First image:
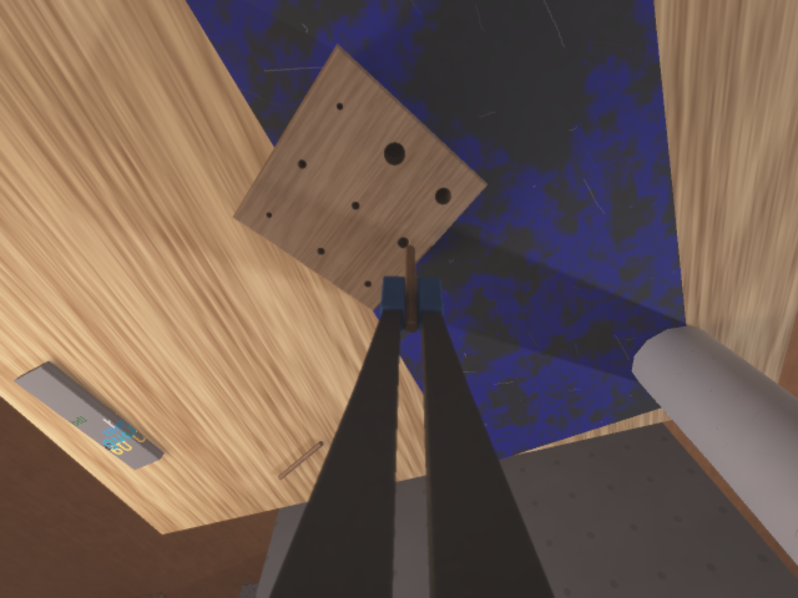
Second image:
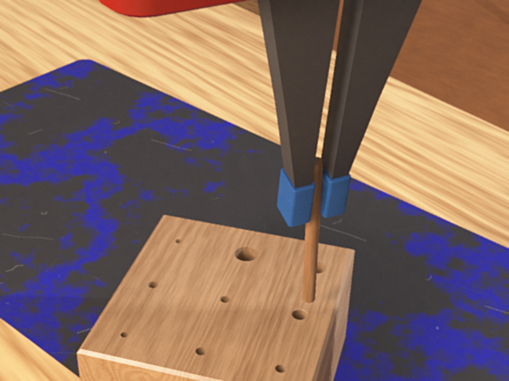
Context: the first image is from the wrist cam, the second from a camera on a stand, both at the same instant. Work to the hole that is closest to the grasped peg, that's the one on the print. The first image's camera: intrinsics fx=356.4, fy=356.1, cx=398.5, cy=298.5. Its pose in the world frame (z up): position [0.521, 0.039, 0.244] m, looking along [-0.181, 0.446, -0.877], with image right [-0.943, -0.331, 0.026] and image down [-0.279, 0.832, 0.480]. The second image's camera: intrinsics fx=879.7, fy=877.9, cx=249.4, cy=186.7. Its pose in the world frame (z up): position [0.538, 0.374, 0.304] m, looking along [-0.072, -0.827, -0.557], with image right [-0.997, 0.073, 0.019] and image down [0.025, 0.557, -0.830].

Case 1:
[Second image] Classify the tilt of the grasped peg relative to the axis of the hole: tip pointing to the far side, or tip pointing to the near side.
Far side
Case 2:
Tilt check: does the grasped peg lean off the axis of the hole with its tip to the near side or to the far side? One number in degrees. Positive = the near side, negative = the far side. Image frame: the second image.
-4
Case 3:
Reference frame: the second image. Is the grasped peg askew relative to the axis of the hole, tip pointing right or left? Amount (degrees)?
1° right
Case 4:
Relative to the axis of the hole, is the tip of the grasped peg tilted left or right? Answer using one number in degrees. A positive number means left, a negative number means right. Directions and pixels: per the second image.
-1
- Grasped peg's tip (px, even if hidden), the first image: (409, 249)
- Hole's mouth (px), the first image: (403, 242)
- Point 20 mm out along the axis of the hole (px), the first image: (404, 256)
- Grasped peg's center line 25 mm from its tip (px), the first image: (410, 270)
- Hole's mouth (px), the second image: (299, 314)
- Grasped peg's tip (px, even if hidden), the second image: (308, 299)
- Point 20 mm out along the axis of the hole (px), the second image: (302, 277)
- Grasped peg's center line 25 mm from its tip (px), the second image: (311, 254)
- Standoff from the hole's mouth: 8.0 mm
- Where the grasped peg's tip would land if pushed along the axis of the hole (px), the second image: (307, 313)
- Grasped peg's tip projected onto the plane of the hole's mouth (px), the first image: (409, 244)
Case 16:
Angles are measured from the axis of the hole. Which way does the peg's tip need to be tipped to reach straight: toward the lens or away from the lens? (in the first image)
Away from the lens, by 3°.
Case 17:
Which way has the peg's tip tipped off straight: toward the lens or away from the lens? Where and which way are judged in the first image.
Toward the lens, by 3°.
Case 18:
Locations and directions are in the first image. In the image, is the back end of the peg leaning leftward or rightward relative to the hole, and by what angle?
Leftward, 3°
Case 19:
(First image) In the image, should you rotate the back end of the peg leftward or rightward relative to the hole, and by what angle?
Rightward, 3°
